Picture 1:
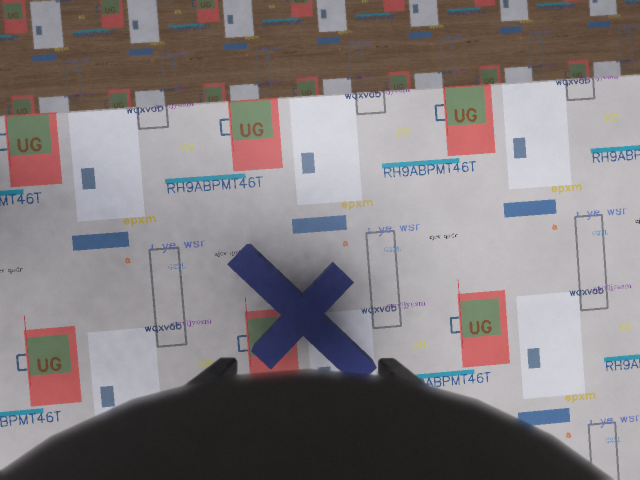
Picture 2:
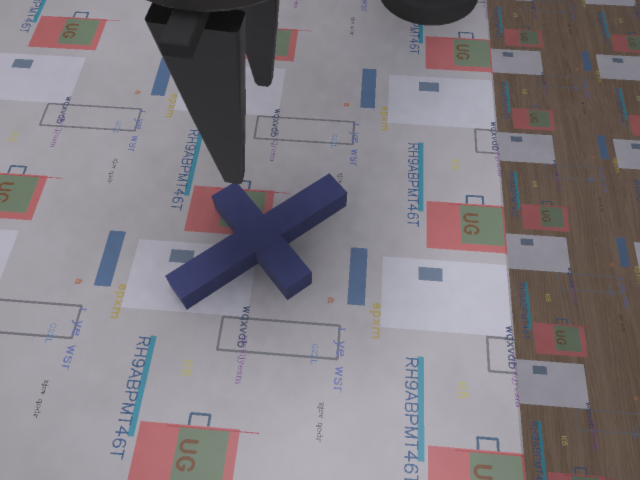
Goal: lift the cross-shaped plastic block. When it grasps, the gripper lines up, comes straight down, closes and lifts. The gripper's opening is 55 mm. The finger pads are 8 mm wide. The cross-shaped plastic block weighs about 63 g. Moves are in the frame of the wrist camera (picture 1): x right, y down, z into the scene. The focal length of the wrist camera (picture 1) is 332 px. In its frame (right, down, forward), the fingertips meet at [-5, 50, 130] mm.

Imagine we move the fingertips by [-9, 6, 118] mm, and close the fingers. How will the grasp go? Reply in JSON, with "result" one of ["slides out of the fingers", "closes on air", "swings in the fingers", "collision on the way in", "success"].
{"result": "success"}
